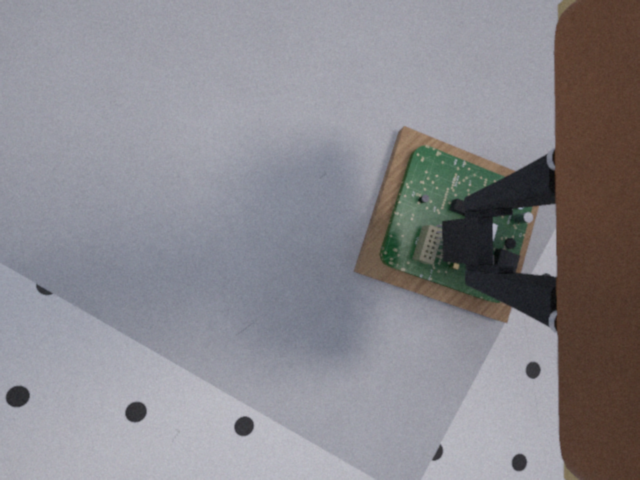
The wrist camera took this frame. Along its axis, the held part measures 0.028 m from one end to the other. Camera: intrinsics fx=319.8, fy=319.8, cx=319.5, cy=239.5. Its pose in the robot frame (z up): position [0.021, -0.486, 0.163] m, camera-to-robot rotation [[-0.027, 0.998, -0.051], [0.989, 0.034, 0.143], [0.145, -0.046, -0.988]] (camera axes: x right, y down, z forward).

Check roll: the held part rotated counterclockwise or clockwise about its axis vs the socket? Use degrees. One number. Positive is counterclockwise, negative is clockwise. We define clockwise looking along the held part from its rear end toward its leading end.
19

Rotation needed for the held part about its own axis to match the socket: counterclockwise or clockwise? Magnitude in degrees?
clockwise, 19°

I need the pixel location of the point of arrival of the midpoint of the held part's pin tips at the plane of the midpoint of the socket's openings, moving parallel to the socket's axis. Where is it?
x=422, y=242

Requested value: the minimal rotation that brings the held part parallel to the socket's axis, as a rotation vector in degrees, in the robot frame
[2, -2, 0]

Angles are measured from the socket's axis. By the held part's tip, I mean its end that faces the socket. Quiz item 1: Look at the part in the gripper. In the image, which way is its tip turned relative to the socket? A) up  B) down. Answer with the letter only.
A

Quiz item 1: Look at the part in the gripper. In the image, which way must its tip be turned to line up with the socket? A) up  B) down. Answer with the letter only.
B

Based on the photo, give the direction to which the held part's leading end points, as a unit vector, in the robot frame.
[-0.04, -0.03, -1.00]

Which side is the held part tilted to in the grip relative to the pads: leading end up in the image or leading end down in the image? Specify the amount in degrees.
0°

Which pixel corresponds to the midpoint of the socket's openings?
x=431, y=244

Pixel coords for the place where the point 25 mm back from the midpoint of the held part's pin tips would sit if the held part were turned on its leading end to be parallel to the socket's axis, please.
x=476, y=238

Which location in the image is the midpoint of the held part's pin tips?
x=439, y=241

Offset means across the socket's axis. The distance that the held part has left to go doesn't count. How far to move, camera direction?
5 mm away from the camera.

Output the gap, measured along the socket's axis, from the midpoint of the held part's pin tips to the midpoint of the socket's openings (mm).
16 mm

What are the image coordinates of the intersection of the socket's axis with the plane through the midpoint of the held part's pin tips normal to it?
x=449, y=243

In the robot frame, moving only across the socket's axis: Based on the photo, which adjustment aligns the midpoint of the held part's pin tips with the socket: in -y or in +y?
+y

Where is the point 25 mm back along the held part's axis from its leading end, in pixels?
x=478, y=240

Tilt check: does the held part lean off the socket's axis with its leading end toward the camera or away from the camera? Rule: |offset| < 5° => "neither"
neither

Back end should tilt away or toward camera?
toward

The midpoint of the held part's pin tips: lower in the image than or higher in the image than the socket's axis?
higher

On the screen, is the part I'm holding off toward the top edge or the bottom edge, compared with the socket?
top
